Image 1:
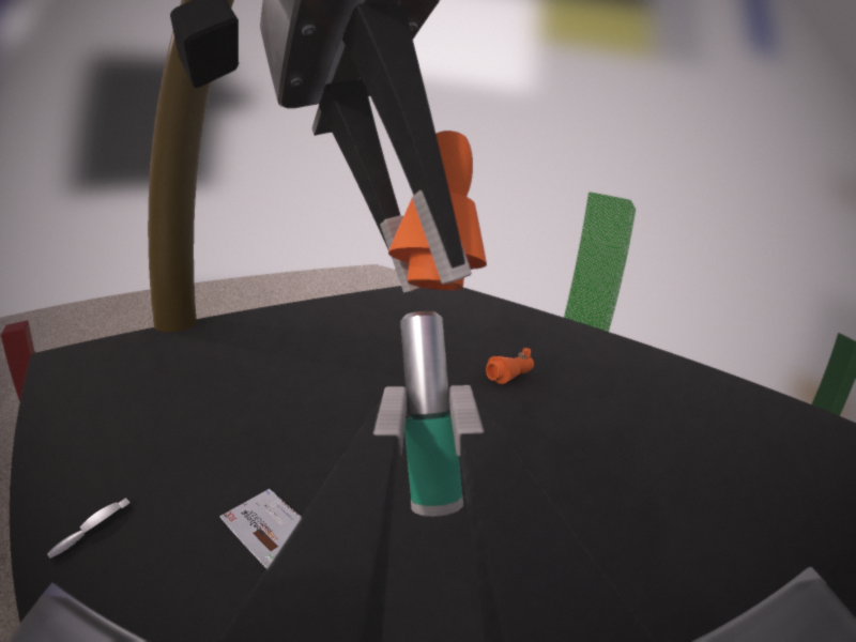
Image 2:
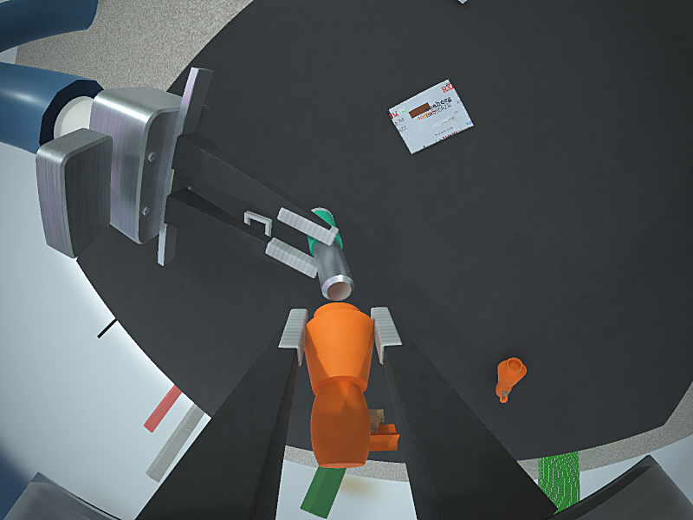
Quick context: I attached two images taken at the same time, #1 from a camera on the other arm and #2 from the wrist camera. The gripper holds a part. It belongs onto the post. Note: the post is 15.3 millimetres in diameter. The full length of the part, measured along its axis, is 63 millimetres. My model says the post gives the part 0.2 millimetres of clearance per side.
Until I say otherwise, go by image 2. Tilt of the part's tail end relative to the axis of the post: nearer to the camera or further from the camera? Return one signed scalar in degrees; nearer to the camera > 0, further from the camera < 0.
-6
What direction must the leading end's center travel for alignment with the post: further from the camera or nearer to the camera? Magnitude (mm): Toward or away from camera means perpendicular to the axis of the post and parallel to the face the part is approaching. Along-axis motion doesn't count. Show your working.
Image 2: leading end at (337, 317), post at (339, 291)
Image 1: leading end at (435, 285), post at (420, 314)
Let g be the gap along the axis, d the offset away from image 2's camera, and s the offset to the right in image 2
s ≈ -3.6 mm
In image 2 it looks 10.7 mm out along the axis: 0.67 g + 0.74 d + 0.02 s = 10.7
In image 1 it looks 10.3 mm out along the axis: 0.98 g - 0.11 d - 0.15 s = 10.3
Solving: g = 10.5 mm, d = 5.0 mm
So: nearer, 5.0 mm
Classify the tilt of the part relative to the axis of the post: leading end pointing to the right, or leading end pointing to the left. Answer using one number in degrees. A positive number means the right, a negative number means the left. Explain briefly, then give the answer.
Leading end at (337, 317)
50 mm back along its center line: (340, 430)
If it were straight, that would be at (366, 421)
The difference has a component of 28.4 px to the left
At about 2.97 px/mm, that's 28.4 / 2.97 = 9.6 mm
Its tail end leans asin(9.6 / 50) = 11° that way, so its leading end points to the right
So: 11
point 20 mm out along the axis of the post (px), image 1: (416, 262)
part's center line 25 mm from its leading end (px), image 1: (441, 222)
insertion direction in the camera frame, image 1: [0.08, 0.98, -0.17]
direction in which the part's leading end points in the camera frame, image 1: [-0.11, 0.99, -0.07]
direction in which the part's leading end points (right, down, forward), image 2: [-0.04, -0.67, 0.74]
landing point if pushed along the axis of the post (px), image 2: (333, 301)
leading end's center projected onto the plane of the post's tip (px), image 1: (437, 312)
